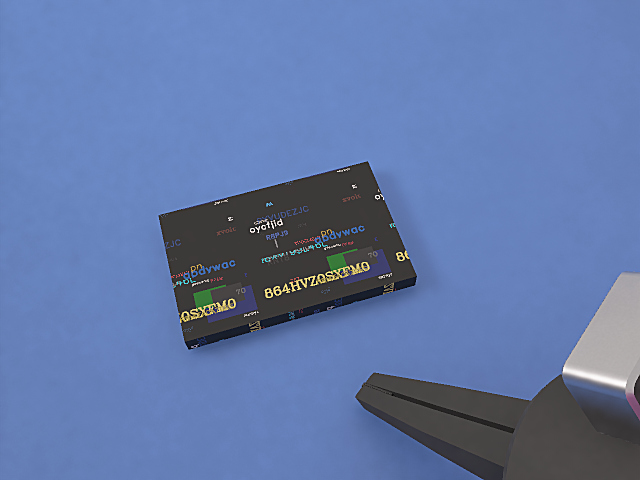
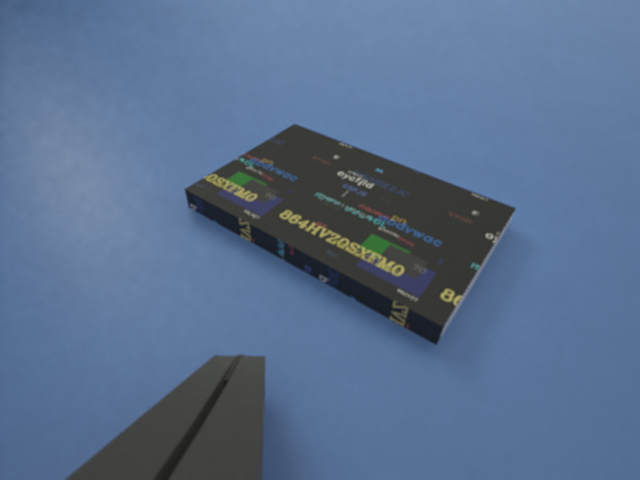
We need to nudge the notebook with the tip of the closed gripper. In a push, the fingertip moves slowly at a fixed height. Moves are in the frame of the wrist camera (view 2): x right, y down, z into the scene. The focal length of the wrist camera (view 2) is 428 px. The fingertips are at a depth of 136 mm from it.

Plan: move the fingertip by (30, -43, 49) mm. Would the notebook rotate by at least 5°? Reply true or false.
false
